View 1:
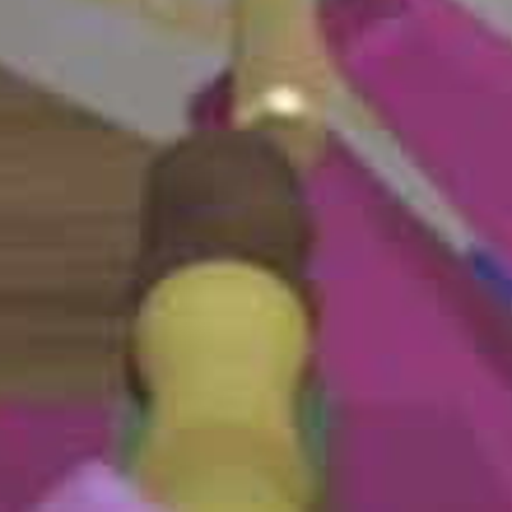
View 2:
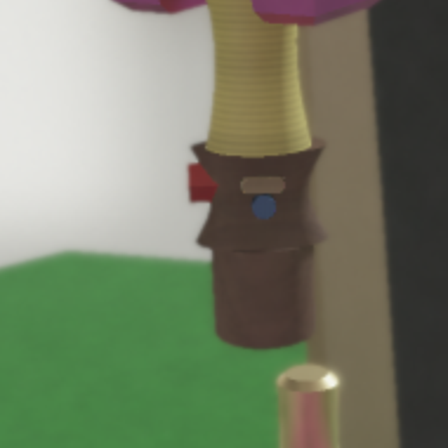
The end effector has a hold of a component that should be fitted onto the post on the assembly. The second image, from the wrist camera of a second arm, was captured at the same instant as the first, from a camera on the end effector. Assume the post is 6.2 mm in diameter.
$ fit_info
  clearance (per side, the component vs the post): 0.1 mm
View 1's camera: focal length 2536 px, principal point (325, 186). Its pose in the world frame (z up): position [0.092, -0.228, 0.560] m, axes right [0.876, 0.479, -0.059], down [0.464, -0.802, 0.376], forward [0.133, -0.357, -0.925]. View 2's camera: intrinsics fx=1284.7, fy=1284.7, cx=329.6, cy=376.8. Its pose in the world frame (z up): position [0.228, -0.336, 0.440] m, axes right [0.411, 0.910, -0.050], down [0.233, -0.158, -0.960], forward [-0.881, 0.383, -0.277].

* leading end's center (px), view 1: (222, 195)
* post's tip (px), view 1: (278, 139)
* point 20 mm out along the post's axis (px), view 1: (283, 282)
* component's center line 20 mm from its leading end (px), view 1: (221, 345)
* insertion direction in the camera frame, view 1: [-0.03, -0.44, 0.90]
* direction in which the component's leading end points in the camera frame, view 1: [-0.03, -0.44, 0.90]
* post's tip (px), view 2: (307, 372)
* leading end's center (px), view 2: (265, 332)
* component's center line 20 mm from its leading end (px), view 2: (258, 137)
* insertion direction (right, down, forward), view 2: [0.02, 0.92, 0.38]
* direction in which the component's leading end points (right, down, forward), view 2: [0.02, 0.93, 0.38]
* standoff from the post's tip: 4.2 mm
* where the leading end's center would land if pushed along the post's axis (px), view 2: (267, 371)
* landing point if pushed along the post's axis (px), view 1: (223, 167)
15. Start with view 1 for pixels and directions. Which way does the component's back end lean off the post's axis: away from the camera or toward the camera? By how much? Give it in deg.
0.3 deg toward
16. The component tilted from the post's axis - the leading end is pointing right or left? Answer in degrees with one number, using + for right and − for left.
0.0
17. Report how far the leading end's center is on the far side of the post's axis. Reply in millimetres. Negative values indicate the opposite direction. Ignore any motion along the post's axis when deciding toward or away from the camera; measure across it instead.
2.0
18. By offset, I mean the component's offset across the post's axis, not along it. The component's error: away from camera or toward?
Away from the camera.
